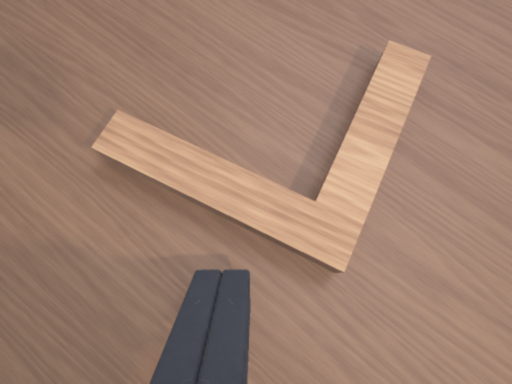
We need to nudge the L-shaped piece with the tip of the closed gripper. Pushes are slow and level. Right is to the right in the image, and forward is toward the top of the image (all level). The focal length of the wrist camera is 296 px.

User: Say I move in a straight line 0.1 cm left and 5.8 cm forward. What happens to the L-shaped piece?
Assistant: It slides, and turns clockwise by about 15° (seen from above).
